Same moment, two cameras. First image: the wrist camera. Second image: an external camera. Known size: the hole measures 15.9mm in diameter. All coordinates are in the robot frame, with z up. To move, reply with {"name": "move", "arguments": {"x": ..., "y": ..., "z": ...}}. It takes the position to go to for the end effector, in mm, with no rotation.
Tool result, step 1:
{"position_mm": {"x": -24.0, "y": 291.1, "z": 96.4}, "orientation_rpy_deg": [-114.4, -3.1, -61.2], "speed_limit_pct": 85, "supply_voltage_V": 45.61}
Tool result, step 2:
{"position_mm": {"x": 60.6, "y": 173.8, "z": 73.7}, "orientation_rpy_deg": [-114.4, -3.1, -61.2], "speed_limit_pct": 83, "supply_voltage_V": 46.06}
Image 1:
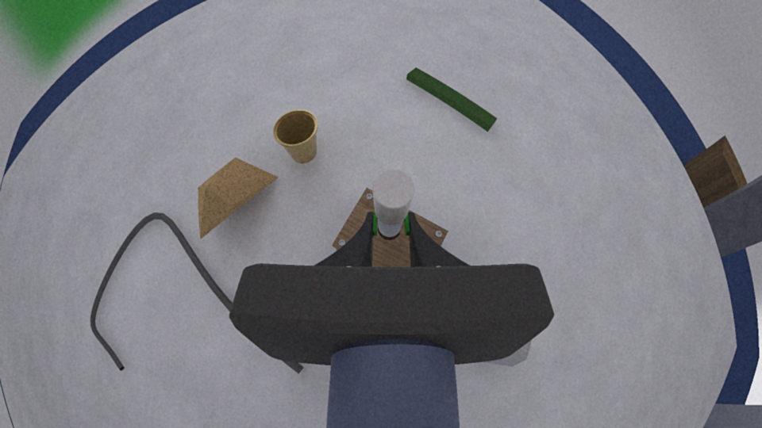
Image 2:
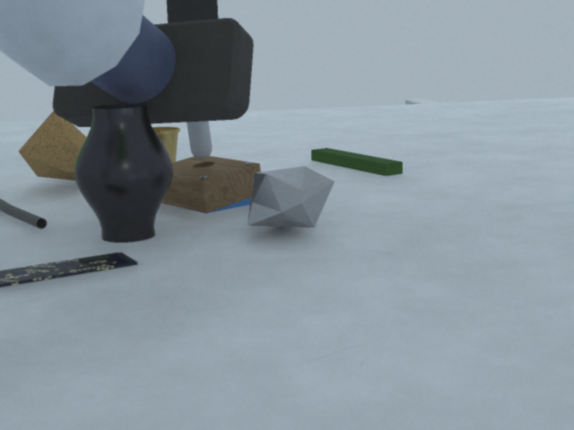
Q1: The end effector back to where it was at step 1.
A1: {"name": "move", "arguments": {"x": -24.0, "y": 291.1, "z": 96.4}}

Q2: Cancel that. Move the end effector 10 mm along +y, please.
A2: {"name": "move", "arguments": {"x": 60.6, "y": 183.8, "z": 73.7}}
